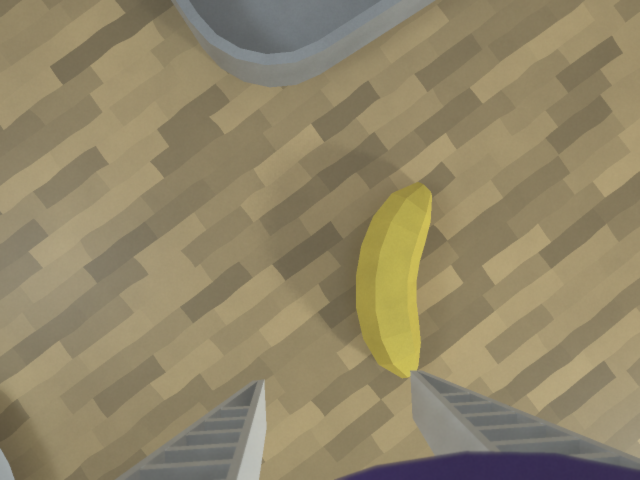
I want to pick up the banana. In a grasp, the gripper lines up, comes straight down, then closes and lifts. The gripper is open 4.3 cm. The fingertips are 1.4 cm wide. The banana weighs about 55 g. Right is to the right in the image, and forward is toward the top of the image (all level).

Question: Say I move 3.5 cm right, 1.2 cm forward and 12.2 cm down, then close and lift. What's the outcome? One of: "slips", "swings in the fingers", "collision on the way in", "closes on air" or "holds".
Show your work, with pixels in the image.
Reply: Open fingertips: (343, 305) and (422, 301)
Their height above the table: 1.1 cm
Way in: clear.
The fingers overlap it by 1.7 cm from their tips.
Width at the pads: 3.3 cm
Once gripped, the pads press on it head-on.
Weight: about 55 g
Center of mass: (393, 279), 1.4 cm horizontally from the middle of where it's gripped
The pads can hold that.
Answer: holds

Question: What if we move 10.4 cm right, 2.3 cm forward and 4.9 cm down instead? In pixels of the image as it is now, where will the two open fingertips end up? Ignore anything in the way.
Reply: (532, 301) and (635, 295)

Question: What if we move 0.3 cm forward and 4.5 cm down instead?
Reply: (272, 357) and (384, 350)

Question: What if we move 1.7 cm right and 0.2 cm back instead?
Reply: (324, 408) and (468, 398)

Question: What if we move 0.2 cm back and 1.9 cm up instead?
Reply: (258, 436) and (427, 425)

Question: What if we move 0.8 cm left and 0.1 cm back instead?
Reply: (238, 407) and (385, 397)

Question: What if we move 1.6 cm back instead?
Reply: (265, 457) and (411, 447)

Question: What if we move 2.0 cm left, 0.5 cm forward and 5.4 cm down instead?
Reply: (224, 347) and (331, 341)

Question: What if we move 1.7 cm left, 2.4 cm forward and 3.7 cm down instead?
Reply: (225, 306) and (343, 299)
